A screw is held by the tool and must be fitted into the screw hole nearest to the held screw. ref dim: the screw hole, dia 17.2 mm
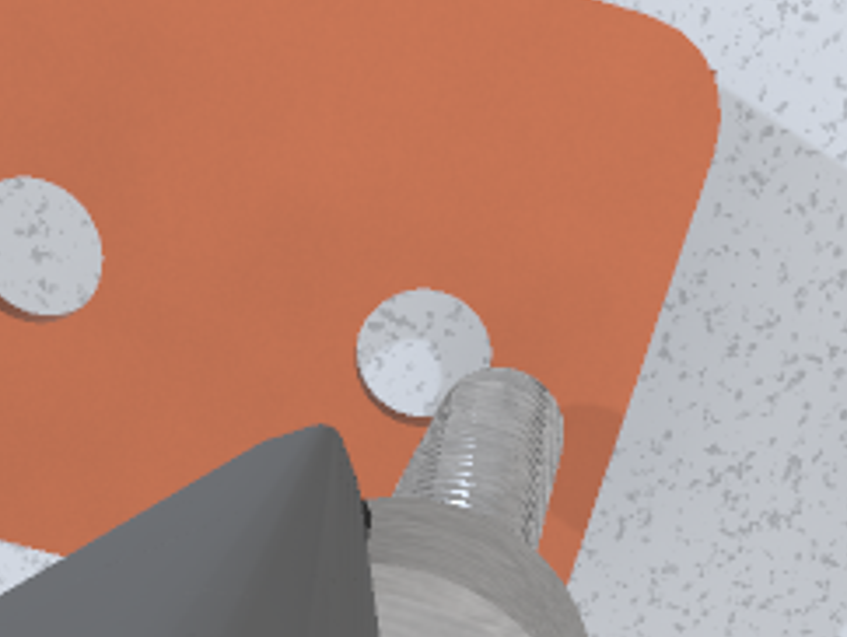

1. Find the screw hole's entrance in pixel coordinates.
(423, 359)
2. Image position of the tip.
(500, 428)
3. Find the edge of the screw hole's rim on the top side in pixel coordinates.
(423, 289)
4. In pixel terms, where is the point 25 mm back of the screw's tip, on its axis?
(472, 502)
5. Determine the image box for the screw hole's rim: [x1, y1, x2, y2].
[355, 289, 491, 426]
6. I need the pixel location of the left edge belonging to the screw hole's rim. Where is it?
(355, 359)
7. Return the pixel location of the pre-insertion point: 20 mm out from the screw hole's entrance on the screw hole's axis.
(419, 401)
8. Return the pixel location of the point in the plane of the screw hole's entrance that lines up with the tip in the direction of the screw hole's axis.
(498, 406)
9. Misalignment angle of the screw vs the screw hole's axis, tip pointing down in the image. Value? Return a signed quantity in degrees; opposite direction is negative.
-2
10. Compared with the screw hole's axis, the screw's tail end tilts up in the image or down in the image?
down
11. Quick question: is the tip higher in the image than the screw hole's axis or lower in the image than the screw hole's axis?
lower
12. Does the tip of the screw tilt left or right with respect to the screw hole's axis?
right
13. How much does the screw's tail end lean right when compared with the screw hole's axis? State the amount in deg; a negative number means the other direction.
-8
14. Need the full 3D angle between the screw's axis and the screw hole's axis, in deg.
9
